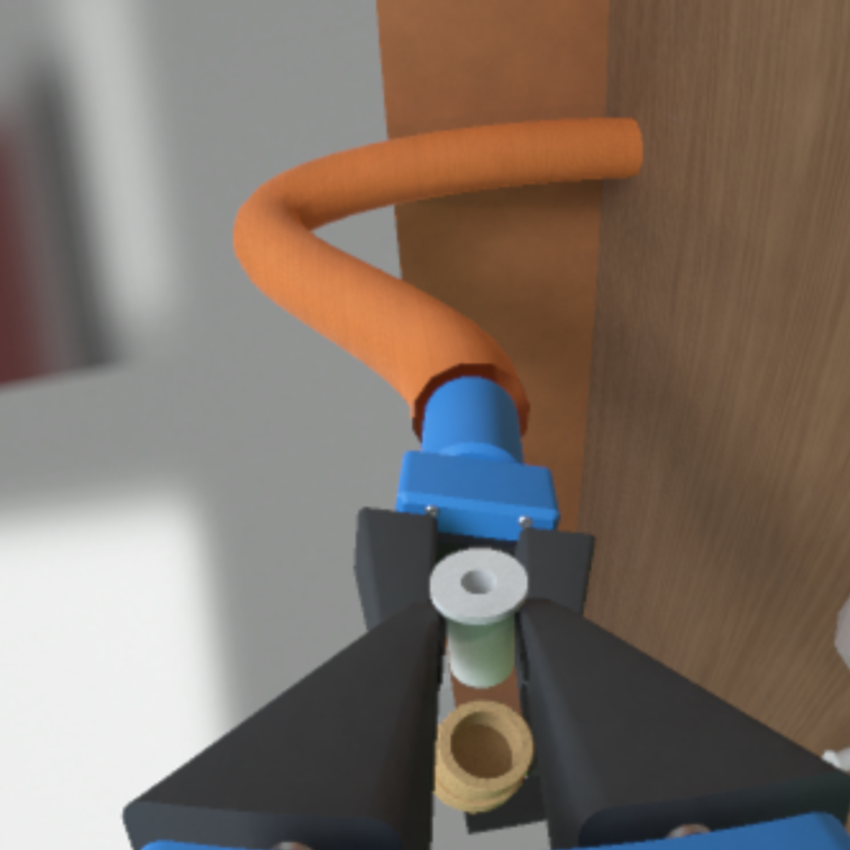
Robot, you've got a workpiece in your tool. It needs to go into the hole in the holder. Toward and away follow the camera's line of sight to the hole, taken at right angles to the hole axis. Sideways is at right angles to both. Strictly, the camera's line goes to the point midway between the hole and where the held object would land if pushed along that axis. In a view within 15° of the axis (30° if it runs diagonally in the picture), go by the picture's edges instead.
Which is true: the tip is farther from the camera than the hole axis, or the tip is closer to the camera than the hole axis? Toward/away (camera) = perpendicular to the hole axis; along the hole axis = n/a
Farther

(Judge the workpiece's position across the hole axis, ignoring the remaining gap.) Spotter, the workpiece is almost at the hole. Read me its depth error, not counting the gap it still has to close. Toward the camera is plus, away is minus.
-9 mm

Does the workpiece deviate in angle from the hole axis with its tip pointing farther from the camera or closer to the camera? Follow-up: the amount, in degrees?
Closer, 11°

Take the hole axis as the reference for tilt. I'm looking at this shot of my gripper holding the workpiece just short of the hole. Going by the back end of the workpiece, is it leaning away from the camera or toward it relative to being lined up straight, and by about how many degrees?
Away from the camera, 11°

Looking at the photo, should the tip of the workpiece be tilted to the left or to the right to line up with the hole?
To the left.

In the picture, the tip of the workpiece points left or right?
right
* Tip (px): (482, 661)
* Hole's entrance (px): (486, 744)
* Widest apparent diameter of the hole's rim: 72 px
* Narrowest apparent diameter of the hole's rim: 67 px
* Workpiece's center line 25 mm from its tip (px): (478, 584)
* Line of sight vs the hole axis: 18°
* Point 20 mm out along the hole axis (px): (500, 722)
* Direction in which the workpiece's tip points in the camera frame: [0.02, 0.84, 0.54]
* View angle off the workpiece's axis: 39°
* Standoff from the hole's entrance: 26 mm
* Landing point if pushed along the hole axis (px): (466, 698)
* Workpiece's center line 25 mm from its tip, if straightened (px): (502, 614)
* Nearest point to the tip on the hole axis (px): (505, 714)
